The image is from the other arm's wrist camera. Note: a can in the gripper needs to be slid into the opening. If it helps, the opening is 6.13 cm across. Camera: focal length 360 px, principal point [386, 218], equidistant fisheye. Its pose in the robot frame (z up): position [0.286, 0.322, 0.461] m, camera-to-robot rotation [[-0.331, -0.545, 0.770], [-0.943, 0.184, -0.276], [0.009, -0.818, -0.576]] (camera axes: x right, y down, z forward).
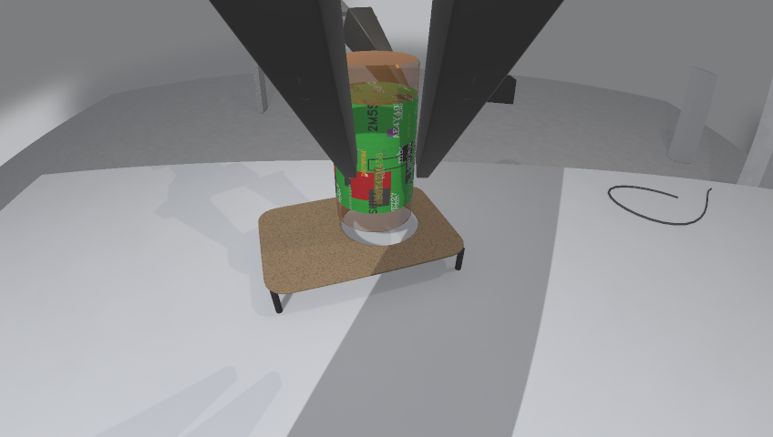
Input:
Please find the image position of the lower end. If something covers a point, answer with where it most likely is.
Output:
[374, 211]

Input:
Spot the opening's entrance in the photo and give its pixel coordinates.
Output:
[379, 220]

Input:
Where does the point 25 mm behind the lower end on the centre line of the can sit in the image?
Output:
[374, 184]

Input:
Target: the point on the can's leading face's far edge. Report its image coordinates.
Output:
[374, 192]

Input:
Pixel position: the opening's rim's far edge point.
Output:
[379, 200]

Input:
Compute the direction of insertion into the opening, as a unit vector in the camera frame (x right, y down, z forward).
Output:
[-0.01, 0.82, 0.58]

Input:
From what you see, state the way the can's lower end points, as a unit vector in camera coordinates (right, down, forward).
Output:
[-0.02, 0.81, 0.58]

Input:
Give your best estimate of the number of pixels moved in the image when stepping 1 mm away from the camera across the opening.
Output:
0.7

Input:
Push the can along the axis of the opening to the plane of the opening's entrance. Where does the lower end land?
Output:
[374, 214]

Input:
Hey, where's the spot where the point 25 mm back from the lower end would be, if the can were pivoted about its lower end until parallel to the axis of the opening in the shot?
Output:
[374, 184]

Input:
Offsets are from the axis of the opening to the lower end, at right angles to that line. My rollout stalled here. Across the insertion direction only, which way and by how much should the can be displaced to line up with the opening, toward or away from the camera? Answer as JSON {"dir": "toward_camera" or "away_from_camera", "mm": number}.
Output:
{"dir": "toward_camera", "mm": 8.6}

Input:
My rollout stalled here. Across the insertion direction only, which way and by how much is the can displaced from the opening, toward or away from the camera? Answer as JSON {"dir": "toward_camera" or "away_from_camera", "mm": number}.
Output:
{"dir": "away_from_camera", "mm": 8.6}

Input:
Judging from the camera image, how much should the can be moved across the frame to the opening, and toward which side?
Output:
4.3 mm toward the right

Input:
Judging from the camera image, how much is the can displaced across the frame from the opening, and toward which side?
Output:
4.3 mm toward the left

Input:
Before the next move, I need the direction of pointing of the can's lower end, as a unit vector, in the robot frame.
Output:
[0.01, 0.00, -1.00]

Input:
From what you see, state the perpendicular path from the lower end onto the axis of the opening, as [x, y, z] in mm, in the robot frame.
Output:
[-9.5, -1.5, 0.0]

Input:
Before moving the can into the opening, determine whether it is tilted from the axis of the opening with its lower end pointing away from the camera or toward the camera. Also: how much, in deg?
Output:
1° away

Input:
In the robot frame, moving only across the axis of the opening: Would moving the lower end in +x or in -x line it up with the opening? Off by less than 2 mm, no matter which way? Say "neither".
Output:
-x

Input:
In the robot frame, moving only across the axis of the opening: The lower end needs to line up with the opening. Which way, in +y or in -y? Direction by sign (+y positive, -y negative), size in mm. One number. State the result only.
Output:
-1.5

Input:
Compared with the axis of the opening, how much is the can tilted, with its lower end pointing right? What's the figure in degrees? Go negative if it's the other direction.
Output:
0
